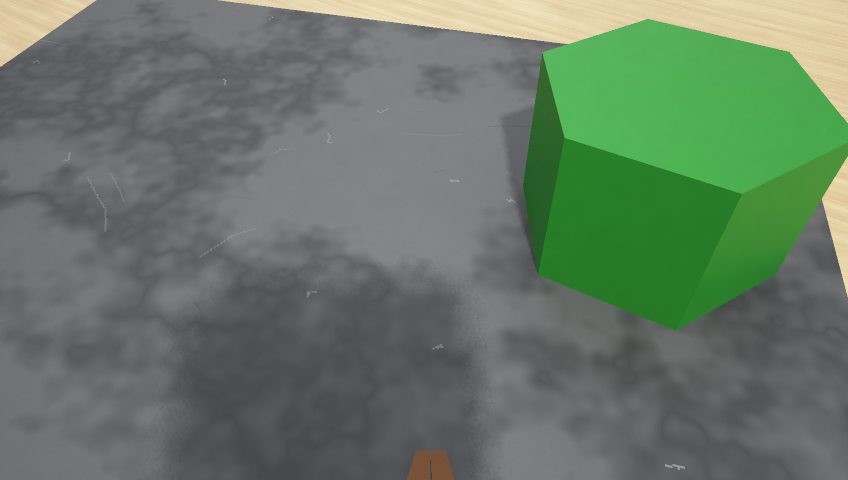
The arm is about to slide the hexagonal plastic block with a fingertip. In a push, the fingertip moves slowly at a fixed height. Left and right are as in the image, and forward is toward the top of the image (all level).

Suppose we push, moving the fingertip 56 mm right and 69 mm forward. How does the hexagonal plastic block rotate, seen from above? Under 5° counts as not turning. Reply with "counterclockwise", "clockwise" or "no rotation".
no rotation

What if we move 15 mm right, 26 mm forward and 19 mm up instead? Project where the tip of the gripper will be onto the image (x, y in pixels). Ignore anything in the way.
[509, 286]

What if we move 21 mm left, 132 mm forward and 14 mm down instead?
[366, 115]

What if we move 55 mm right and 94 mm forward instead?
[617, 149]
